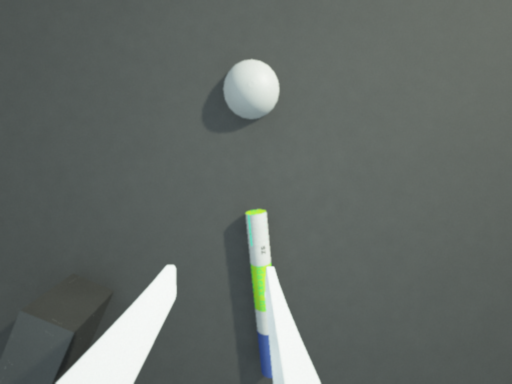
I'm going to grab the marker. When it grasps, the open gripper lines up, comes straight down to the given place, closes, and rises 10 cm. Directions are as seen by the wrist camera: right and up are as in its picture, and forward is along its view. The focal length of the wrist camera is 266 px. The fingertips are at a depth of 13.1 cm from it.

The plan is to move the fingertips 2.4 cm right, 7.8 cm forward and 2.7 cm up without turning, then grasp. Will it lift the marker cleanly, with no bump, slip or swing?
Yes.

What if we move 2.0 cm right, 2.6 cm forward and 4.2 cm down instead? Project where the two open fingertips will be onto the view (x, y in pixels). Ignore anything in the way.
(222, 338) and (297, 338)

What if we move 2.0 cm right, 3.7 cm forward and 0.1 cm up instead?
(225, 259) and (295, 260)
